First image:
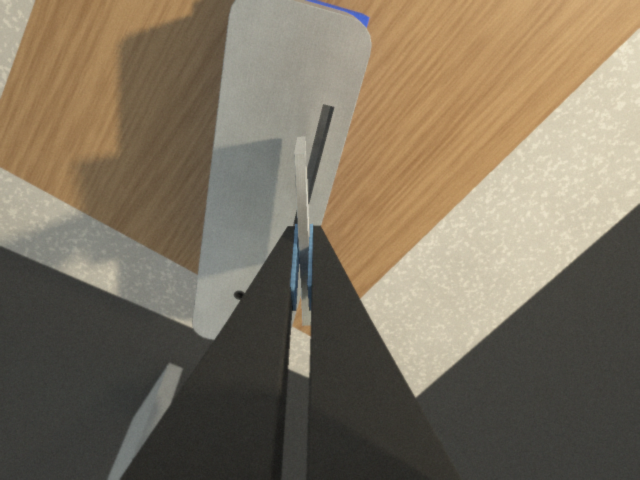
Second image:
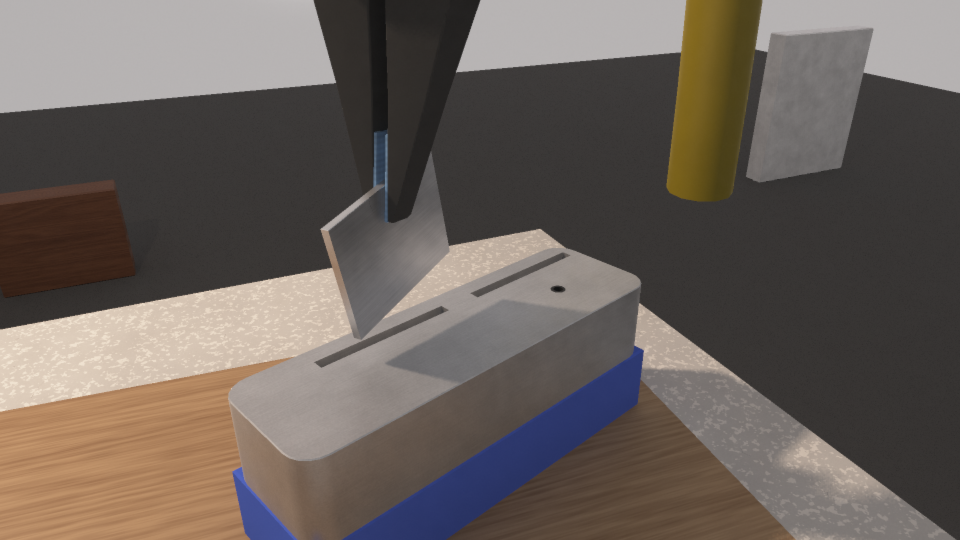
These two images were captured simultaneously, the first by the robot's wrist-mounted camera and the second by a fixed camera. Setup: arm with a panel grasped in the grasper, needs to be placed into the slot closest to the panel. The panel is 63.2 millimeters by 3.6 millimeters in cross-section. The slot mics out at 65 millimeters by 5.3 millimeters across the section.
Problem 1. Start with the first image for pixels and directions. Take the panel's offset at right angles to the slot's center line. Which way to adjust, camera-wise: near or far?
Near.
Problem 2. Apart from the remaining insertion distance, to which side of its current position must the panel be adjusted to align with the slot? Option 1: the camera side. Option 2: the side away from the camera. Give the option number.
1
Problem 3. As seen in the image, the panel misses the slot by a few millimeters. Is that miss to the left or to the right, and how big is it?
To the left, 2.8 mm
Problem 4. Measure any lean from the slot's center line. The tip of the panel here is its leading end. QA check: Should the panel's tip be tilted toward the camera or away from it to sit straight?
The tip should be tilted 12° toward the camera.
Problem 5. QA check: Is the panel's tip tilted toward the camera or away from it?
The tip is tilted 12° away from the camera.
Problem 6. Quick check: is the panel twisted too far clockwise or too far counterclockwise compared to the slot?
counterclockwise
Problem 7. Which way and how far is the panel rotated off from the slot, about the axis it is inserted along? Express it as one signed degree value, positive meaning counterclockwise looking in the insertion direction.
+15°
